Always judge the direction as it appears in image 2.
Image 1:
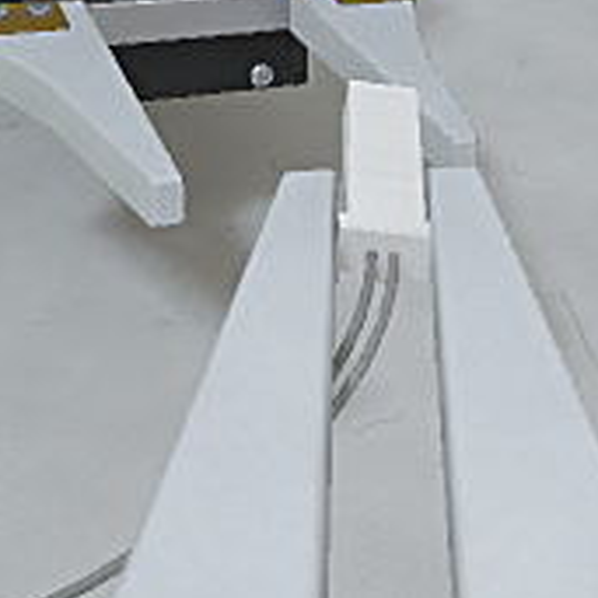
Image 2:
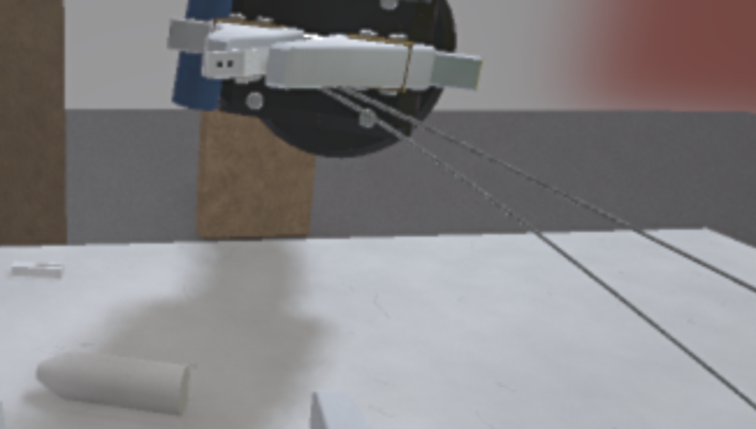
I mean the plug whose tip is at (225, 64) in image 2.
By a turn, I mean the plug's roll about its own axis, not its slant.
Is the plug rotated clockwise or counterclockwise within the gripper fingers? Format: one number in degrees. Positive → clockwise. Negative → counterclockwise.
-10.3
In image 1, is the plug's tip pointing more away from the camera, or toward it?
away
